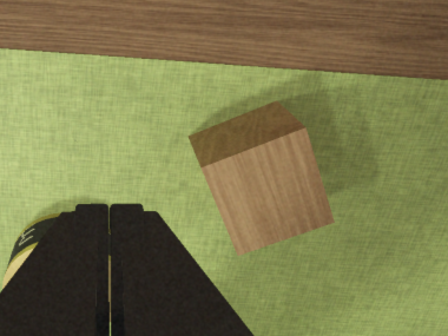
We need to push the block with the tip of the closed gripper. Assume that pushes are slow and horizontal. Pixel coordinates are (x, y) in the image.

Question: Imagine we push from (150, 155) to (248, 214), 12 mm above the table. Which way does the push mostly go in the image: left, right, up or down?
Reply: right

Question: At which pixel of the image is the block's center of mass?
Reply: (257, 177)

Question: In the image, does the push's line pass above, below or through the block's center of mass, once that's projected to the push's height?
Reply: Below it

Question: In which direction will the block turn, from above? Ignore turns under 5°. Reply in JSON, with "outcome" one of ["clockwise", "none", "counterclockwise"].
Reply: {"outcome": "counterclockwise"}
